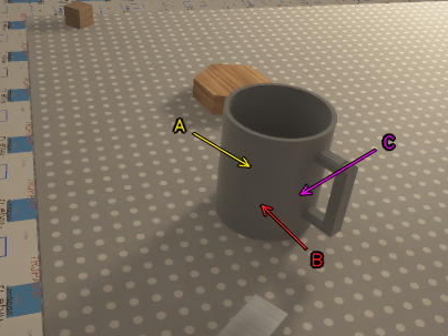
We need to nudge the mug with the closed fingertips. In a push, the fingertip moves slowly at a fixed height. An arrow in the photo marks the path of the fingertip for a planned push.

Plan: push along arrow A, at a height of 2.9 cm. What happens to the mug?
It slides along with almost no turn.
